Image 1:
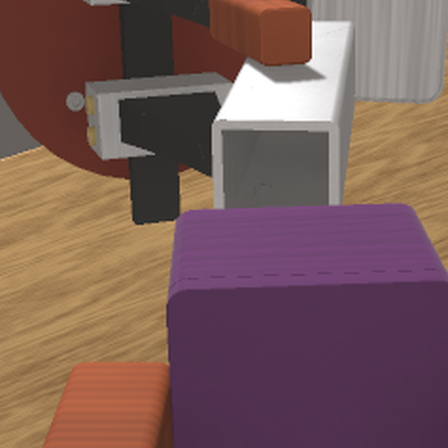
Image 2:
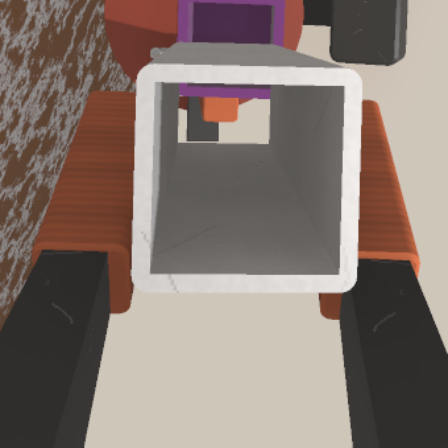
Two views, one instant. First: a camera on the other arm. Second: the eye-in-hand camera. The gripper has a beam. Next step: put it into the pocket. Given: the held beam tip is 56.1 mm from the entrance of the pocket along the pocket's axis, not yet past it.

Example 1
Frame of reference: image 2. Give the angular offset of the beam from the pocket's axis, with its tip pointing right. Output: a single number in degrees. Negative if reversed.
-3

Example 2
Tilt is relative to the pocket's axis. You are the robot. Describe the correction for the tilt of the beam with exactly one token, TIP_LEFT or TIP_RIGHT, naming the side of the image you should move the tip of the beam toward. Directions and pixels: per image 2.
TIP_RIGHT

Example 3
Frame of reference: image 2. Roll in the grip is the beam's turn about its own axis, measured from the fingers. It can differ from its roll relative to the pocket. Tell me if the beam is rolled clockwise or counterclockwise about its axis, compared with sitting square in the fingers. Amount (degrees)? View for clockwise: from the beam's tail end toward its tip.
1° counterclockwise

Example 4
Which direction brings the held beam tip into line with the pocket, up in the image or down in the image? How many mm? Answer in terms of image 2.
0.1 mm down

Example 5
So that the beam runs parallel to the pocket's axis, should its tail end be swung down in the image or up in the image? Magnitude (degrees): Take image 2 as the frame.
8° down

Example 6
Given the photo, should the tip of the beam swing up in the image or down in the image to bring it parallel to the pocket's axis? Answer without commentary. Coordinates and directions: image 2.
Up
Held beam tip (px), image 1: [275, 181]
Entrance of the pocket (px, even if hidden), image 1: [298, 319]
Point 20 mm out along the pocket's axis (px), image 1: [288, 259]
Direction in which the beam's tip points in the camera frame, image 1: [-0.06, 0.38, -0.92]
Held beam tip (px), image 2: [224, 97]
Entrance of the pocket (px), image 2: [230, 46]
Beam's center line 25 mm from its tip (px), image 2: [229, 112]
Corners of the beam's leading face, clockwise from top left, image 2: [171, 41], [280, 44], [277, 152], [168, 151]
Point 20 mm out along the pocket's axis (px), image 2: [228, 61]
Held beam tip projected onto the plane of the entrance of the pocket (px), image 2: [230, 45]
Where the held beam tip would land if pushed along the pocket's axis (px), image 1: [299, 318]
